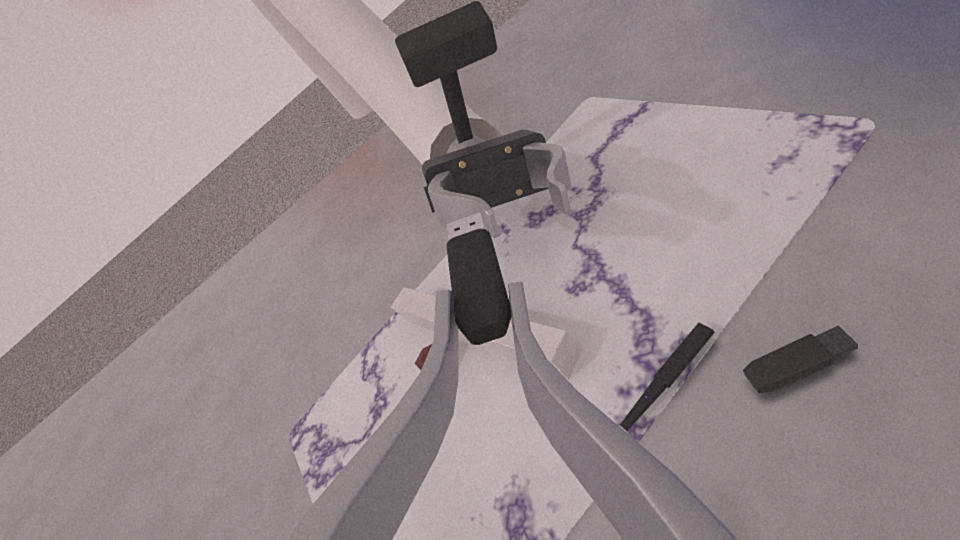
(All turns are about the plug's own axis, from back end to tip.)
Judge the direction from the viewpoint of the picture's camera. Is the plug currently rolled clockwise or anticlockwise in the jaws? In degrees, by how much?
11.9° anticlockwise
